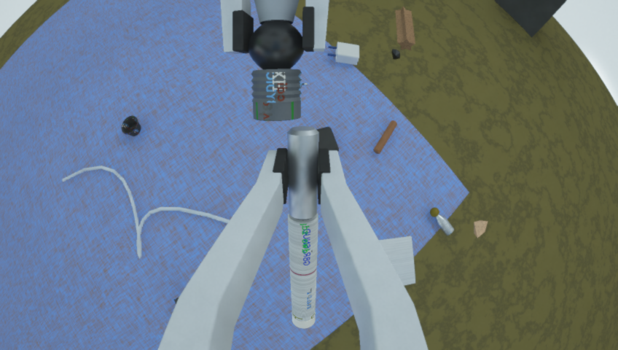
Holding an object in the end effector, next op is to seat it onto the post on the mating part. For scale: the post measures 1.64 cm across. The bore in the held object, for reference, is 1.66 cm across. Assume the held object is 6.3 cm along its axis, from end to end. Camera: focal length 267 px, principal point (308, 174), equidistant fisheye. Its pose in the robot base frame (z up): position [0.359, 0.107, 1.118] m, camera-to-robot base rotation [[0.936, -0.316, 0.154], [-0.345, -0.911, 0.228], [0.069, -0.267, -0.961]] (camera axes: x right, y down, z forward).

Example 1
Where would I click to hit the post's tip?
(303, 128)
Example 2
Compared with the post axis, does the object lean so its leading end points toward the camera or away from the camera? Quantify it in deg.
Toward, 1.2°
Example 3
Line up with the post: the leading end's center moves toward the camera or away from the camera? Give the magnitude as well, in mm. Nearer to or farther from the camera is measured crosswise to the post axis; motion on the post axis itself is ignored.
Can't tell exactly from this view: probably between 7 mm toward and 4 mm away. I'd look again from closer, or from another side.
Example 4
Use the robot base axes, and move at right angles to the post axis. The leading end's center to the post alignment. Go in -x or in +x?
+x
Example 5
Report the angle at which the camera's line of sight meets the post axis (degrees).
78.2°
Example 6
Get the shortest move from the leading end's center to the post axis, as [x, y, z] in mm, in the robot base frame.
[12.3, -5.3, 1.7]
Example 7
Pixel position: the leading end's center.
(277, 117)
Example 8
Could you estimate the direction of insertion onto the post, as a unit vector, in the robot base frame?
[-0.24, -0.76, -0.60]
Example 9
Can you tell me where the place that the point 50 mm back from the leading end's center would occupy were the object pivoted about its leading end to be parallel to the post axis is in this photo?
(276, 21)
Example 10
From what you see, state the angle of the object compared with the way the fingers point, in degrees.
1.7°
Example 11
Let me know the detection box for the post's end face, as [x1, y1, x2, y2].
[291, 126, 314, 131]
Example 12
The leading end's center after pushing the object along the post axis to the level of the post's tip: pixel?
(277, 128)
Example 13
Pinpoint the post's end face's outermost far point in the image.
(302, 126)
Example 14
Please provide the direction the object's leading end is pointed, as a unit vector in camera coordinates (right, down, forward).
[-0.01, 0.94, 0.35]
